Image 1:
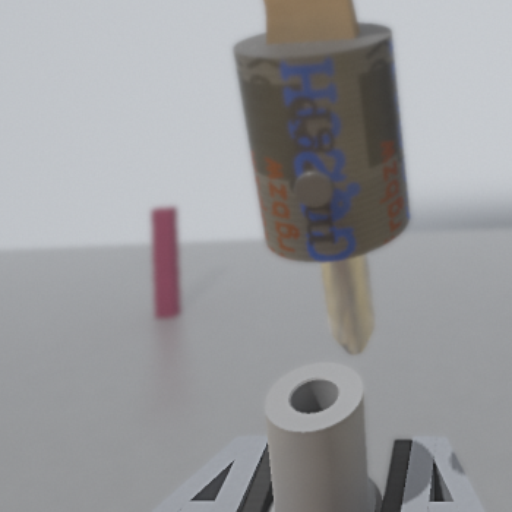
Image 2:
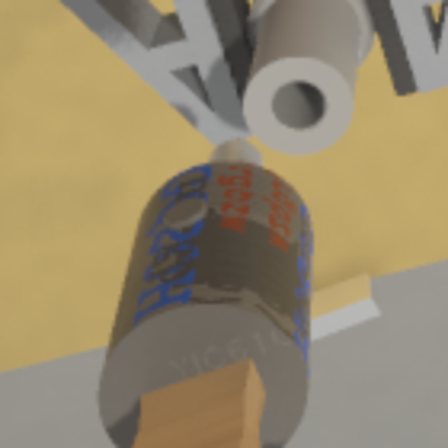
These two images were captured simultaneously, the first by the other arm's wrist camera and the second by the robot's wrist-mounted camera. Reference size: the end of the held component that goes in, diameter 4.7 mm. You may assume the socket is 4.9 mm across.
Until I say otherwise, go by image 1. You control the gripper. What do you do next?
Tilt the held component's rear end 4° right, pivoting on its tip. Shift the held component 4.4 mm left and 1.9 mm away from the camera. Then guide it straight in.
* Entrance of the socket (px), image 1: (314, 394)
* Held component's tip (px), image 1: (356, 348)
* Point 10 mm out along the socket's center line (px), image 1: (308, 311)
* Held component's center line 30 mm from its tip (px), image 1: (318, 65)
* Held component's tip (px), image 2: (237, 148)
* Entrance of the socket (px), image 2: (298, 106)
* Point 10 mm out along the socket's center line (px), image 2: (288, 165)
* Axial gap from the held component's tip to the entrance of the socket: 6.1 mm
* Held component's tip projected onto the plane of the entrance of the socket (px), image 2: (246, 113)
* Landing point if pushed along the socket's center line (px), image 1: (358, 399)
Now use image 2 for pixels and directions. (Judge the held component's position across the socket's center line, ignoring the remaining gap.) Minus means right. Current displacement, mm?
4.5 mm
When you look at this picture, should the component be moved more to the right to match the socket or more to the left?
right
